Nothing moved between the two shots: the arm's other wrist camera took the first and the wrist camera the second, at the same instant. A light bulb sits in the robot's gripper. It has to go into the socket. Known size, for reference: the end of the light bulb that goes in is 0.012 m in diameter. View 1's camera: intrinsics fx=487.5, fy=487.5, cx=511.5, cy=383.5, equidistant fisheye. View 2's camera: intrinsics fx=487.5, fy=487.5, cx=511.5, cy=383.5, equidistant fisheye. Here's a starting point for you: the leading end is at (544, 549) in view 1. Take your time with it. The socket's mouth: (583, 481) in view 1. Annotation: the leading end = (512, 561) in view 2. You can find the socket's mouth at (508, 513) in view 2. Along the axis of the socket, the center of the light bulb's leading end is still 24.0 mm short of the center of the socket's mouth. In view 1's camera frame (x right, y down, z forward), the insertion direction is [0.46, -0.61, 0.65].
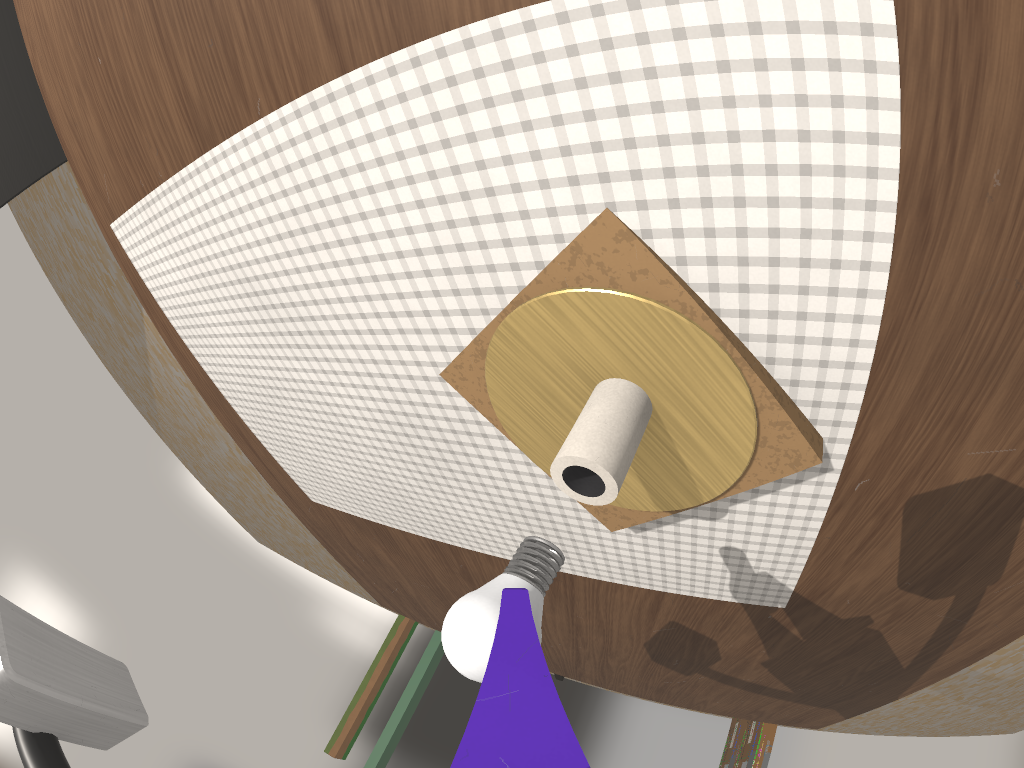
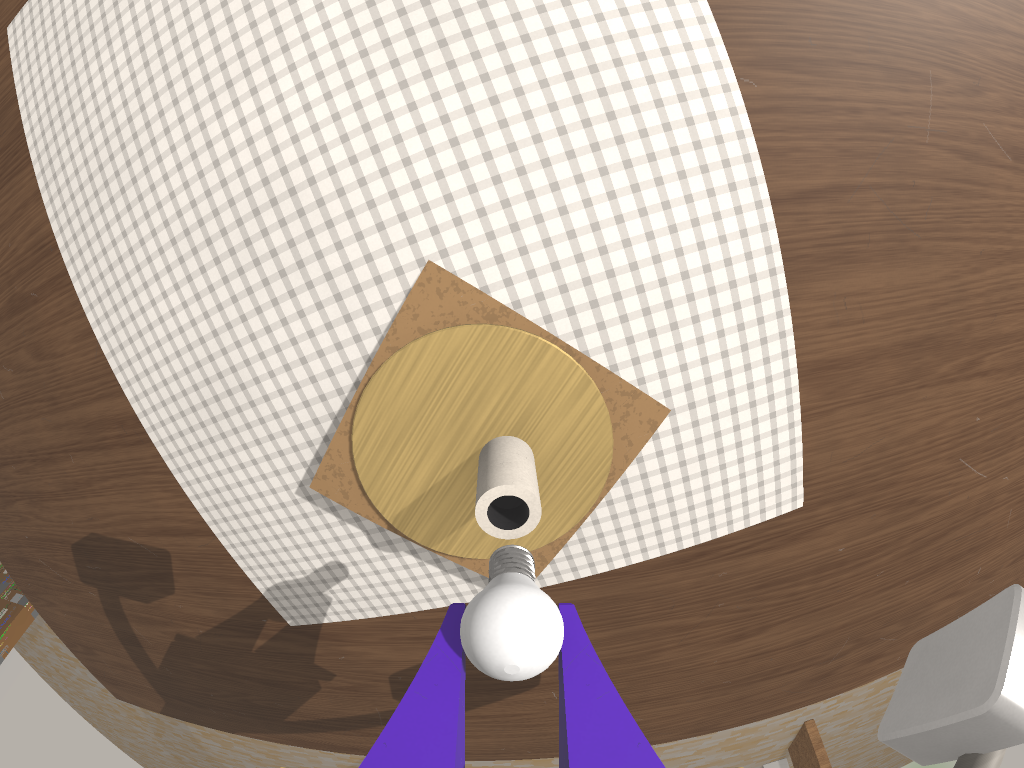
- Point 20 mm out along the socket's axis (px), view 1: (553, 539)
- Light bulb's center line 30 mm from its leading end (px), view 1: (482, 650)
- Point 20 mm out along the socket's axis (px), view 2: (509, 554)
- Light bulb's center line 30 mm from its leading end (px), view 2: (512, 644)
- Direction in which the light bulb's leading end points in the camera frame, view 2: [0.00, -0.29, 0.96]
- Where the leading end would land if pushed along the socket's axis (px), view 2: (509, 511)
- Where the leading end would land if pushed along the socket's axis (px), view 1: (581, 479)
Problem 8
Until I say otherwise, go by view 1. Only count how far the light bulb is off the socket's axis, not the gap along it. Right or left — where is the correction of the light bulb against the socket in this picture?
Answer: Right
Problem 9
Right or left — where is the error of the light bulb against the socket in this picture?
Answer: Left
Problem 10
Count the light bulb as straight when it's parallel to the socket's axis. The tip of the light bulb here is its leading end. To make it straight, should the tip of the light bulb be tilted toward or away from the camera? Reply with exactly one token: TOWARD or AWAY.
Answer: AWAY
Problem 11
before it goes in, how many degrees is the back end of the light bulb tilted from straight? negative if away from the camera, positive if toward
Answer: -2°
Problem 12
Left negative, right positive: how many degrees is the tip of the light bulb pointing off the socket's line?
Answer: 2°
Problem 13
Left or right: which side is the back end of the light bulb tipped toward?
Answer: Left
